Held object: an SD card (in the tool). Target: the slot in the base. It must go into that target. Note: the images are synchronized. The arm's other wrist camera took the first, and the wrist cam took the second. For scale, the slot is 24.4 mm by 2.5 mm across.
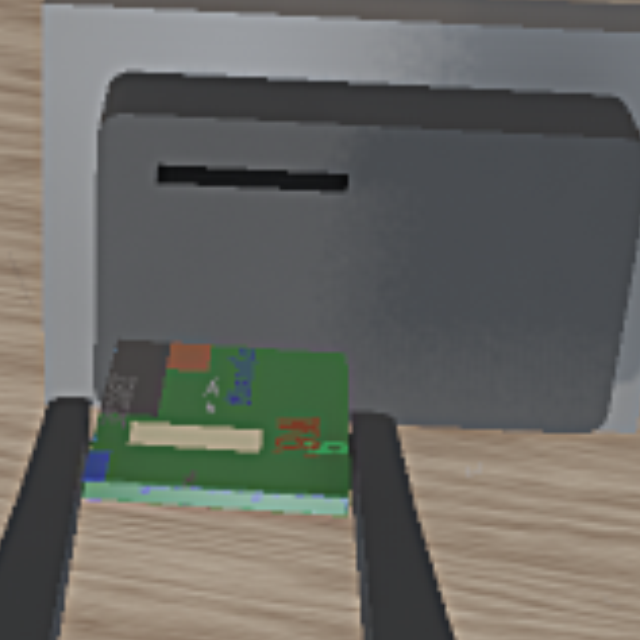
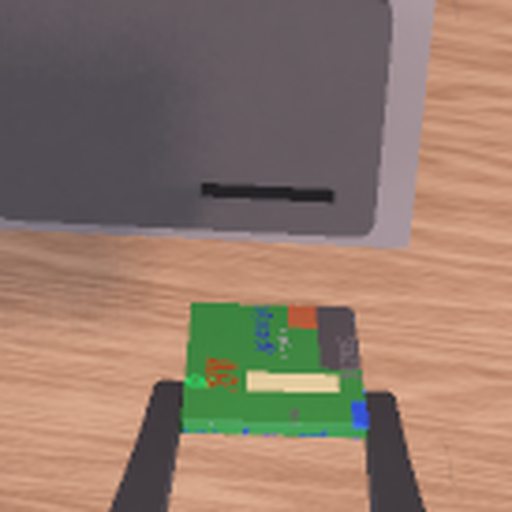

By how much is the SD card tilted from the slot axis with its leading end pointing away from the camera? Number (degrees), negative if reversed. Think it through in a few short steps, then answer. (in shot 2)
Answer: Leading end at (272, 310)
30 mm back along its center line: (274, 421)
If it were straight, that would be at (267, 410)
The difference has a component of 11.2 px away from the camera
At about 6.73 px/mm, that's 11.2 / 6.73 = 1.7 mm
Its back end leans asin(1.7 / 30) = 3° that way, so its leading end points toward the camera
=> -3
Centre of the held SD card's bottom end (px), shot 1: (231, 354)
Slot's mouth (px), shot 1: (252, 178)
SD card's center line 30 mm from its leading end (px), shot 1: (216, 488)
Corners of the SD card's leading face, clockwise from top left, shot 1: (117, 338), (347, 353), (345, 371), (117, 356)
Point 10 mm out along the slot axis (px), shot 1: (251, 208)
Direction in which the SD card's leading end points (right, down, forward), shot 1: [0.05, -0.46, 0.89]
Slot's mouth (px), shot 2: (267, 193)
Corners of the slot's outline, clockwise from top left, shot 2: (200, 183), (335, 189), (334, 203), (200, 196)
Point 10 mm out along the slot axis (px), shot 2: (266, 213)
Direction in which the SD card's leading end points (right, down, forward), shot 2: [-0.01, -0.56, 0.83]
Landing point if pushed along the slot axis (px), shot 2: (278, 193)
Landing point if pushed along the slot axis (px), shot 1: (237, 178)
